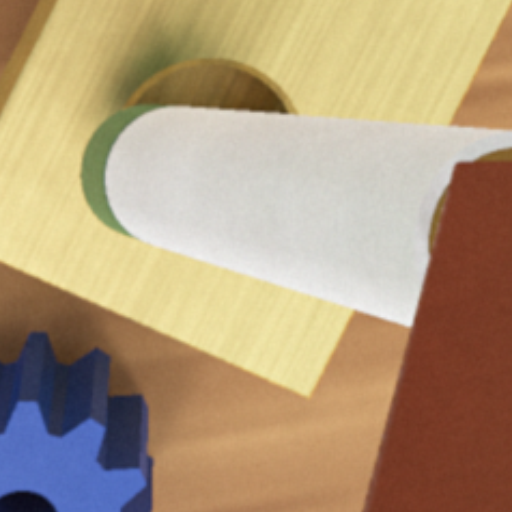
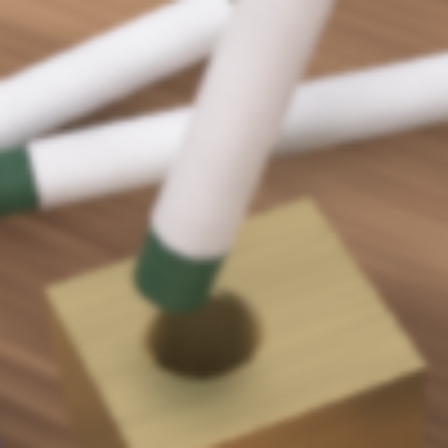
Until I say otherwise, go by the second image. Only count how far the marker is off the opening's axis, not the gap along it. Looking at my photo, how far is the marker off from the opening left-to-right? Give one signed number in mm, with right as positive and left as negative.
-5 mm
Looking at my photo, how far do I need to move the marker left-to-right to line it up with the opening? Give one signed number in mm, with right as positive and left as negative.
+5 mm
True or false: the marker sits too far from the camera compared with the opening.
True
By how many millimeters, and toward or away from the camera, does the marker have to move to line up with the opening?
5 mm toward the camera.
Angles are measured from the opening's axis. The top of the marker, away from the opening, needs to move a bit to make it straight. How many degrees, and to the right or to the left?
19° to the left
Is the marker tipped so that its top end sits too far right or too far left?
right
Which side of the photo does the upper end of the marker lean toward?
The right.
